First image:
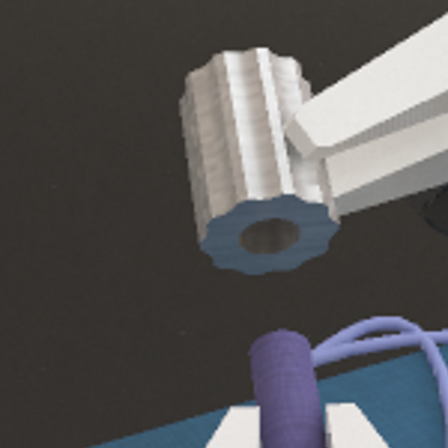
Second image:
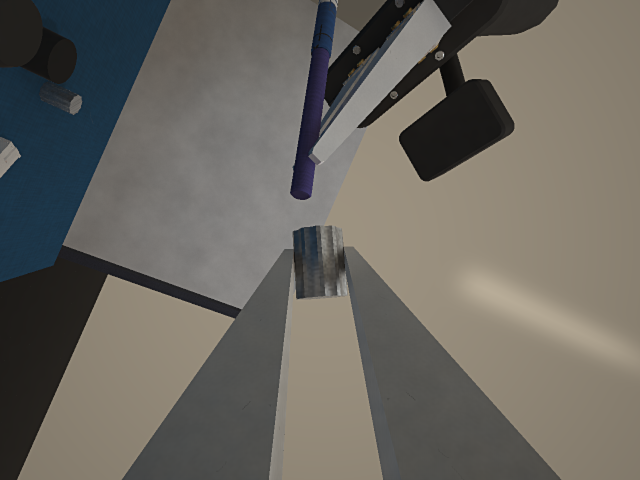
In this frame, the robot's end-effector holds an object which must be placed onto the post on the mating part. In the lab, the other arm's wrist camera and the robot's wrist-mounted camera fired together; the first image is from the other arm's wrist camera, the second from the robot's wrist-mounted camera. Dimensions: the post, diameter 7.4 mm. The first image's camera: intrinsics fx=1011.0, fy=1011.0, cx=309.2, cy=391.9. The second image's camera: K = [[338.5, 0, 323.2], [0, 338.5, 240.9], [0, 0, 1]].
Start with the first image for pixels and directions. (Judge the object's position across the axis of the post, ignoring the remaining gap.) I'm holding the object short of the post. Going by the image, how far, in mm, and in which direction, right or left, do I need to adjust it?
0.9 mm, left
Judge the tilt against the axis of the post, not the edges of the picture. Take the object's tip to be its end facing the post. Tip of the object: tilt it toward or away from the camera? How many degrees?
Toward, 14°
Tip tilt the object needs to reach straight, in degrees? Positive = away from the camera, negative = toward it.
-14°
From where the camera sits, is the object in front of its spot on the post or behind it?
in front
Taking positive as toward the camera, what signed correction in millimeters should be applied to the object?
-8.3 mm
